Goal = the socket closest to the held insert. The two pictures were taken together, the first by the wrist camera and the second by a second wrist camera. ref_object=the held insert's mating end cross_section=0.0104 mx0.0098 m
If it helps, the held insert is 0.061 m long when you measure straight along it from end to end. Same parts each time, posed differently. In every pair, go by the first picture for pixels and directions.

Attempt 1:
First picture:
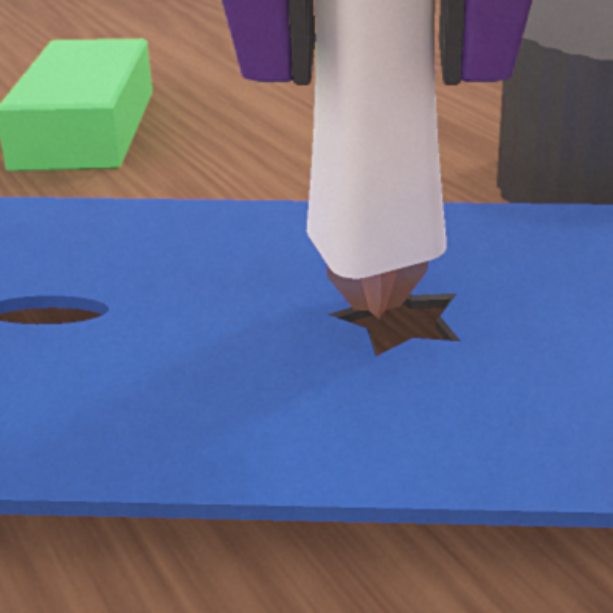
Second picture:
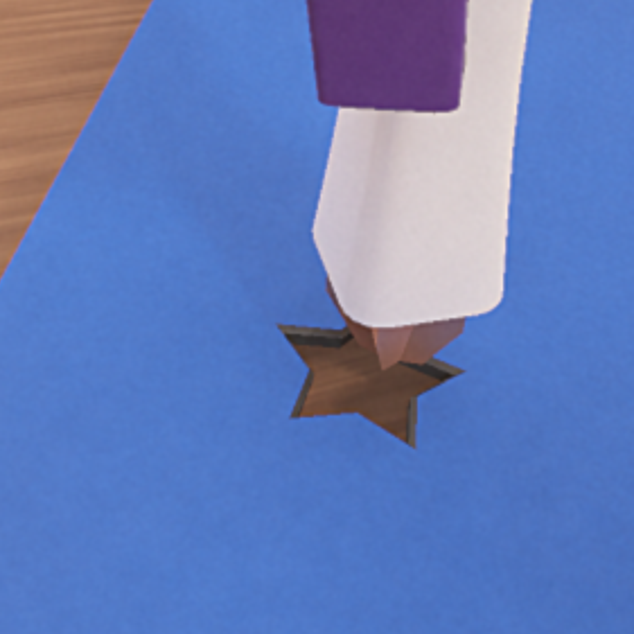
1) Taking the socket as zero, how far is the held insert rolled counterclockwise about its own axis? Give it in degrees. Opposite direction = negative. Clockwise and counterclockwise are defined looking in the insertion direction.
25

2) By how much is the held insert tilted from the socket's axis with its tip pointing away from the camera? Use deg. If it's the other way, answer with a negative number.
6

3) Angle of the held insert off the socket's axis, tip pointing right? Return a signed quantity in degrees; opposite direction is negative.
0

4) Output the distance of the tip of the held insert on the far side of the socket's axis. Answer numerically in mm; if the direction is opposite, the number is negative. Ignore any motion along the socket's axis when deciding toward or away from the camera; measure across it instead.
1.7

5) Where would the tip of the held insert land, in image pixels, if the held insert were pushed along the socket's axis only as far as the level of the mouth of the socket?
[376, 306]

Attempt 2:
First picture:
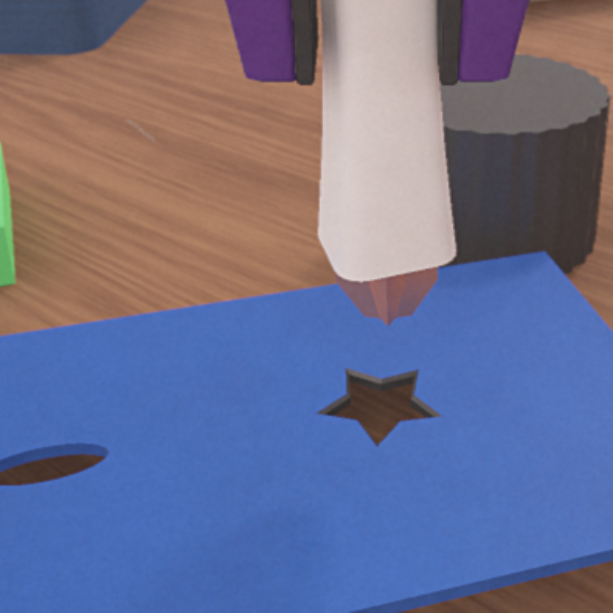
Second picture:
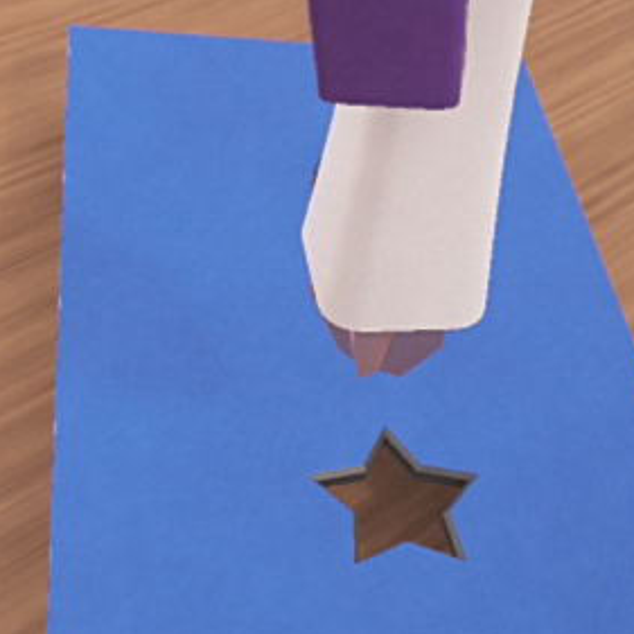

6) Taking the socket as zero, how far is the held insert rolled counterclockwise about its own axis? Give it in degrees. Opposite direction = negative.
2

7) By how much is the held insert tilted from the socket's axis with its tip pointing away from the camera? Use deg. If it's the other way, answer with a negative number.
3

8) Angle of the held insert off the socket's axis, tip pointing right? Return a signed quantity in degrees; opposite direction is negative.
1

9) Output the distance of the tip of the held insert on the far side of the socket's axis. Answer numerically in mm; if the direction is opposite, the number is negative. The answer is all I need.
-4.9

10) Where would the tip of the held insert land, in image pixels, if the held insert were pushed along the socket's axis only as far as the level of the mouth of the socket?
[388, 429]

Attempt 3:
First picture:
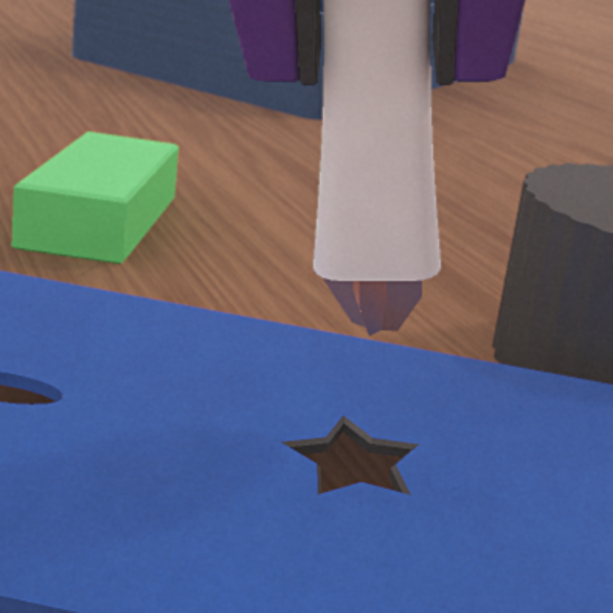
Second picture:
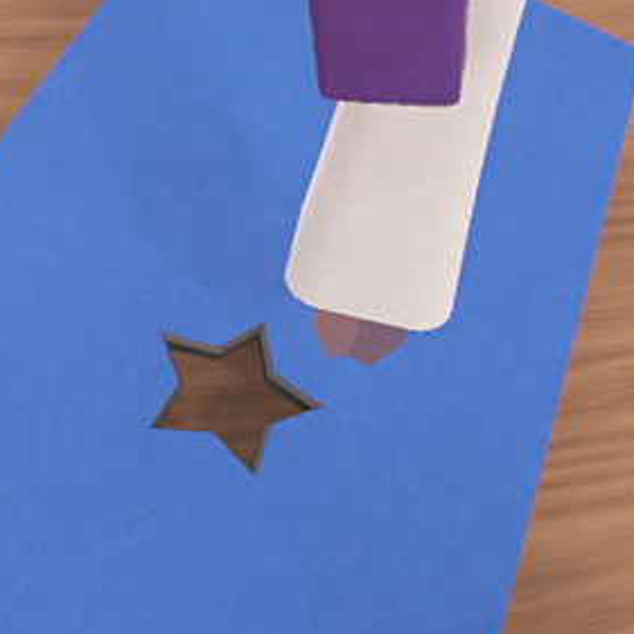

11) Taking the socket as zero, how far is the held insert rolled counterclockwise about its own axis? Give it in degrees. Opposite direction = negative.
8

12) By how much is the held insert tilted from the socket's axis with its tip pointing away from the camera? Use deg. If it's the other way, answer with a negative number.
9

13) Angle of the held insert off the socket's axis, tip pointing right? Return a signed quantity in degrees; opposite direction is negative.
7

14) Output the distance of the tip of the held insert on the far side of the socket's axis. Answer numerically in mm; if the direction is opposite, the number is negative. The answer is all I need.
6.5

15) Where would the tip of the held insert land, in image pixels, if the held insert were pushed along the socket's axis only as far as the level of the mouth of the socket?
[361, 422]

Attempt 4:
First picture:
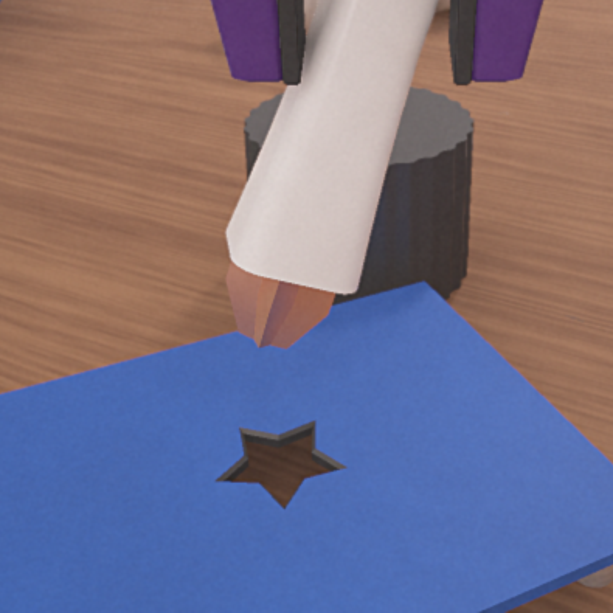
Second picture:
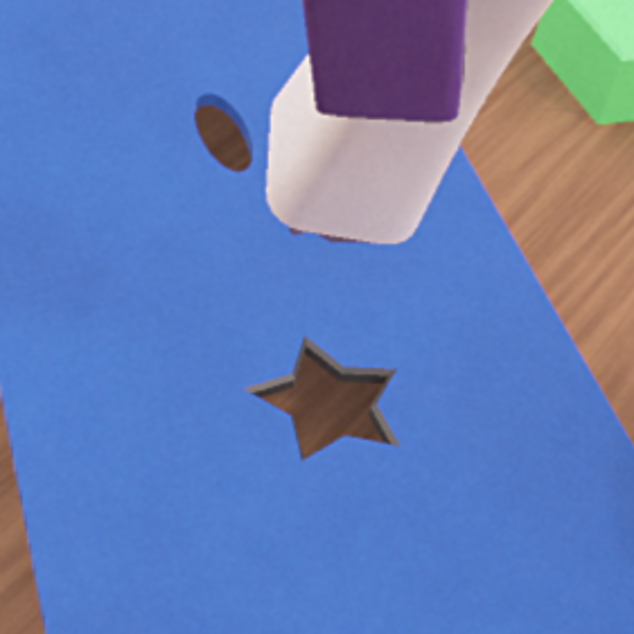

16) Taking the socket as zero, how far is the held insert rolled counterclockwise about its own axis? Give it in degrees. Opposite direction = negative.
-15

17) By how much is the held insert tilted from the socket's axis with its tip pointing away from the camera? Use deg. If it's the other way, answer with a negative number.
-8

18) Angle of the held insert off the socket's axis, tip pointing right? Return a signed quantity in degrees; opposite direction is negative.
-20

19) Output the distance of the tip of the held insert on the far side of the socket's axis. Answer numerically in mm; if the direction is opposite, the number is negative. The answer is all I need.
-5.1

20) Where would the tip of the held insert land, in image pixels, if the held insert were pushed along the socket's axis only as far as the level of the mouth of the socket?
[273, 493]

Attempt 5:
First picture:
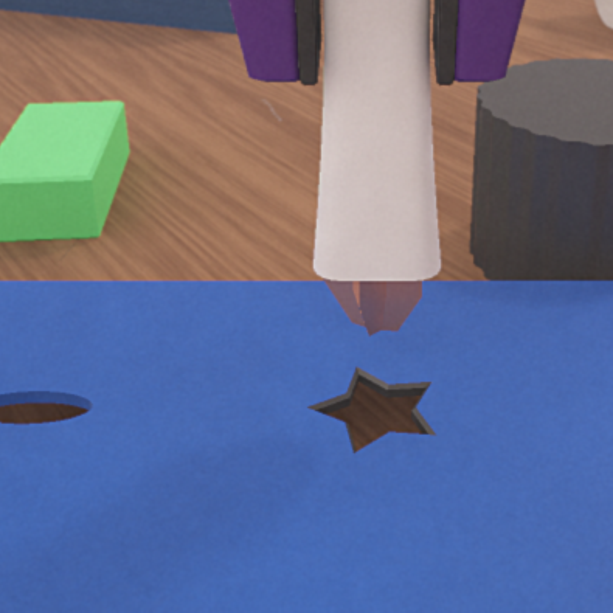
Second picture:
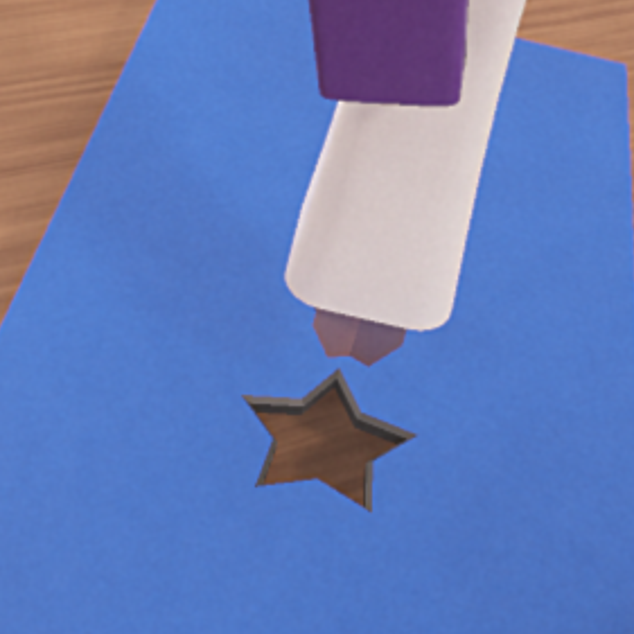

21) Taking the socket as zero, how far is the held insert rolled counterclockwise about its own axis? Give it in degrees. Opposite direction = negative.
0

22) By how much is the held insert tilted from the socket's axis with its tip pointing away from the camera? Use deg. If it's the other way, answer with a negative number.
0

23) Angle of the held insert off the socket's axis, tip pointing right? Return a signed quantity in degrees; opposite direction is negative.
0

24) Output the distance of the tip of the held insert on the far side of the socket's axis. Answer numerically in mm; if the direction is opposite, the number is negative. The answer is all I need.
0.0

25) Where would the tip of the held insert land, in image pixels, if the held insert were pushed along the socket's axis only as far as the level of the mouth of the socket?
[377, 407]
